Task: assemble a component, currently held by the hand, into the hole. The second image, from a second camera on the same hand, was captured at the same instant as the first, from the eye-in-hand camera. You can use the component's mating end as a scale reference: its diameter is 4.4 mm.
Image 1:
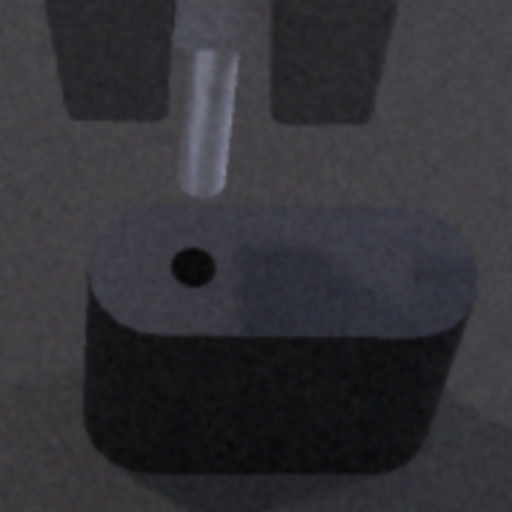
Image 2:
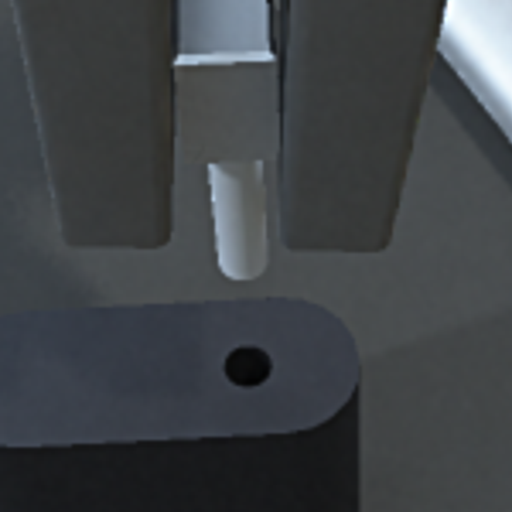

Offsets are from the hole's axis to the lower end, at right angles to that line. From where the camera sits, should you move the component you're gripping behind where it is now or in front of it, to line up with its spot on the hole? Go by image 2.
In front
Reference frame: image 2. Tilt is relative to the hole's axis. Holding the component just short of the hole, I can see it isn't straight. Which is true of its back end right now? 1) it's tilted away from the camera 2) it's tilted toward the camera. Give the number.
2
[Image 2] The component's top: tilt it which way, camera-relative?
Away from the camera.
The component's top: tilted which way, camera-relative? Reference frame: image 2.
Toward the camera.
